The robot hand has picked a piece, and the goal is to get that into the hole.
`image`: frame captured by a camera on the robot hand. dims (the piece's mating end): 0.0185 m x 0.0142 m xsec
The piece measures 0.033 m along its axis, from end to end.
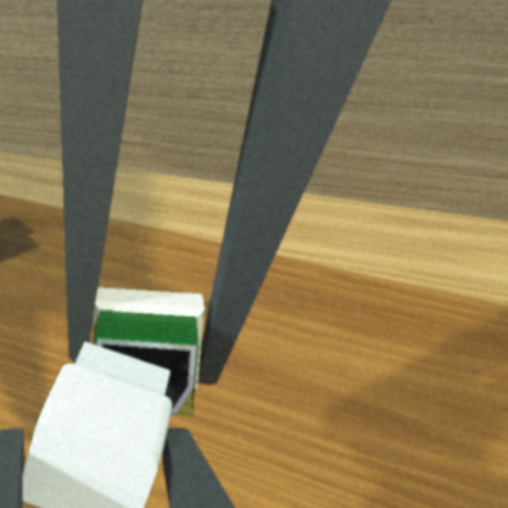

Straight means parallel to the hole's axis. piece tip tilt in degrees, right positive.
6.7
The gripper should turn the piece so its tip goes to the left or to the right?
So the tip goes to the left.
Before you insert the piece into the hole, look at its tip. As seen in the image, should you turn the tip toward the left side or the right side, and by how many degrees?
The left side, 6.7 degrees
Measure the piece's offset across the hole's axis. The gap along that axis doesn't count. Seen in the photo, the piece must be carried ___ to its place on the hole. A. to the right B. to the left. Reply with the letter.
A
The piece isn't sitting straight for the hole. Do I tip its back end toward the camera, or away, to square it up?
Toward
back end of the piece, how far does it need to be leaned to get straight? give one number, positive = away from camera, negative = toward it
-2.4°
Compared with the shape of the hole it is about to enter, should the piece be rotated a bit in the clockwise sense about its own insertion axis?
No
